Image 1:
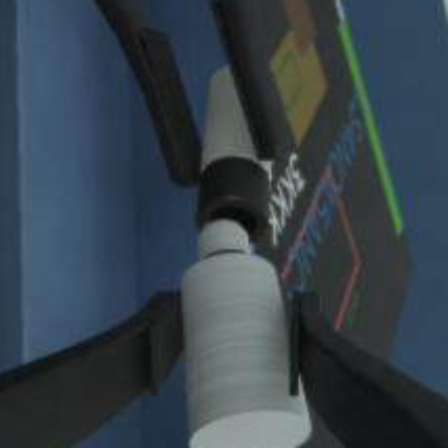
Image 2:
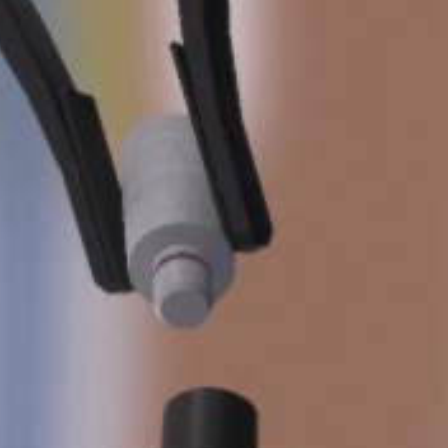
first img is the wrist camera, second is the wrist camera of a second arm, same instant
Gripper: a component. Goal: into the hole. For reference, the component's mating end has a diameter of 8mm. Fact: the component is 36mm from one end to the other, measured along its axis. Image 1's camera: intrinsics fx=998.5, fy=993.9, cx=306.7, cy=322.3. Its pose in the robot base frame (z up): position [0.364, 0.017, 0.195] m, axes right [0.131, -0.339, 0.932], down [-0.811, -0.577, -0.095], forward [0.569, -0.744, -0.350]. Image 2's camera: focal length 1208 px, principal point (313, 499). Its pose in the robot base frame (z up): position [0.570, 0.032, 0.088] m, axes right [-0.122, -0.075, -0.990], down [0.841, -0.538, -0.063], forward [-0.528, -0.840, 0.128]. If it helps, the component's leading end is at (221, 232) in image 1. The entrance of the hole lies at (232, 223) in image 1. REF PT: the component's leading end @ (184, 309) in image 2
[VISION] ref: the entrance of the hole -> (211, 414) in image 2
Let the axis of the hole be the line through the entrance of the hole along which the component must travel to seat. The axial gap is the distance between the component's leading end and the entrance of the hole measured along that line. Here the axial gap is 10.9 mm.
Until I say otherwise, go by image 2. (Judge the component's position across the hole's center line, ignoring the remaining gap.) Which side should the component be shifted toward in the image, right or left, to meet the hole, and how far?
Right, 4 mm

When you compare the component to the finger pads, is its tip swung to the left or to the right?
Right

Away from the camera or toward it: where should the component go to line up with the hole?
Away from it

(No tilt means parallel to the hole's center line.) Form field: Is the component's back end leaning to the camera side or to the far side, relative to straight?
The back end leans 11° to the far side.

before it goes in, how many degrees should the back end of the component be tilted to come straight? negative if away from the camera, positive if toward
+11°

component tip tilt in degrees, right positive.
4

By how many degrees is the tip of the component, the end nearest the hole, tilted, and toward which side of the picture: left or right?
4° to the right
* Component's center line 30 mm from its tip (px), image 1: (245, 398)
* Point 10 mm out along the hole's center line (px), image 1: (229, 266)
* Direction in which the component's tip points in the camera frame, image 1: [-0.16, -0.86, 0.49]
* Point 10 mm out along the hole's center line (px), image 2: (213, 357)
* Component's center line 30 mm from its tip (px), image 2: (177, 187)
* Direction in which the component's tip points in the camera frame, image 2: [0.11, 0.72, -0.68]
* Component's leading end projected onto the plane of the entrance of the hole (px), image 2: (180, 373)
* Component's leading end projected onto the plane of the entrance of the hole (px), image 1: (225, 184)

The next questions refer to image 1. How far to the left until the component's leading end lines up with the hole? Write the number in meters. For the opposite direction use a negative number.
-0.002
